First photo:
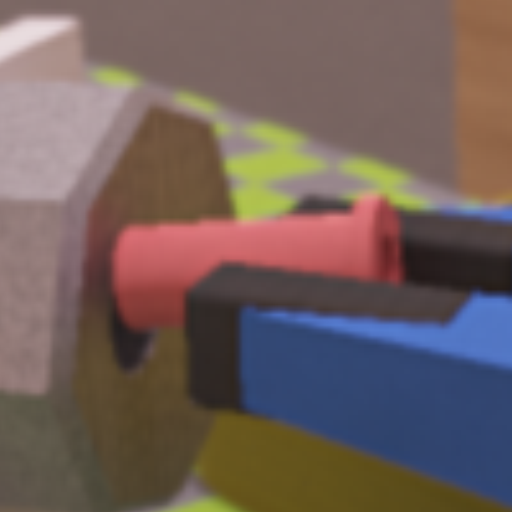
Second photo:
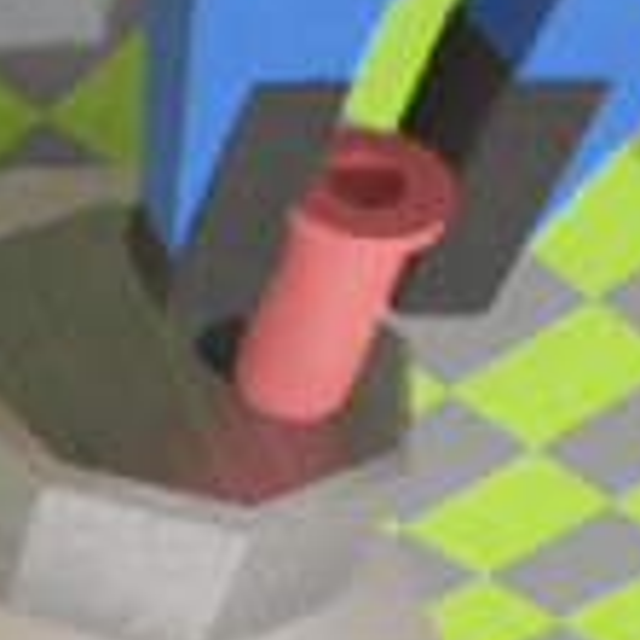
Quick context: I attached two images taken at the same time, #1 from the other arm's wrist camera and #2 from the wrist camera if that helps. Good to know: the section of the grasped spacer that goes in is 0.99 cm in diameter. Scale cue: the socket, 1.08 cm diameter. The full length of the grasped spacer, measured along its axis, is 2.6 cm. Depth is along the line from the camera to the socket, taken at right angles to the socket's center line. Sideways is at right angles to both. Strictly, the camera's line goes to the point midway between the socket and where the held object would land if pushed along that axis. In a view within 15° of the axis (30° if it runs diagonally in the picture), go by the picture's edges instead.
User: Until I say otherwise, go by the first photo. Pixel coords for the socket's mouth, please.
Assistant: (135, 318)
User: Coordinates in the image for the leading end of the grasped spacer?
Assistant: (134, 279)
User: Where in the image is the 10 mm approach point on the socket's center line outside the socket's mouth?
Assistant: (228, 326)
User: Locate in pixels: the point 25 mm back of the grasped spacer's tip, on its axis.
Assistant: (383, 266)
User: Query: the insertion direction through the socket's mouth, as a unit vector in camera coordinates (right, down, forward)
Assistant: [-0.92, -0.12, 0.37]
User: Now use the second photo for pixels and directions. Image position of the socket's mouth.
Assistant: (256, 349)
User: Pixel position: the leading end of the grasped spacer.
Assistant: (290, 376)
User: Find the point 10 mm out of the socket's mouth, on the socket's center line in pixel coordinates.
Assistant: (288, 270)
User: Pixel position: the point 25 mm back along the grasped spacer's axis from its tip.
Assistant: (364, 185)
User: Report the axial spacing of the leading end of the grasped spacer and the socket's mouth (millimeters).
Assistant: 0.8 mm
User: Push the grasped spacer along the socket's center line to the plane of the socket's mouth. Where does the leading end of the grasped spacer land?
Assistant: (287, 383)
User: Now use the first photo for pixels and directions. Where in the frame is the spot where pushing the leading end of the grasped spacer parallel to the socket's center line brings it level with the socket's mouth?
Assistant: (126, 278)
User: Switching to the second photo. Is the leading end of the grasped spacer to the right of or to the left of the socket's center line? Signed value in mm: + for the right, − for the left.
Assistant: 3.7
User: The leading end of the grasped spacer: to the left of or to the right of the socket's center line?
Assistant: Right
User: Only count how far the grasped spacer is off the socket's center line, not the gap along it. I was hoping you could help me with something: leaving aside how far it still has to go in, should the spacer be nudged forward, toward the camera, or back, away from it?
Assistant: back
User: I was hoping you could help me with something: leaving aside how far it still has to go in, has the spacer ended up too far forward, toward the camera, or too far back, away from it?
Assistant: forward
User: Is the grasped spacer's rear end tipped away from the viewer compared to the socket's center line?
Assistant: No
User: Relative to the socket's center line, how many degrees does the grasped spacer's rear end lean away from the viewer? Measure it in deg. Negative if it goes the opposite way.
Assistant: -8
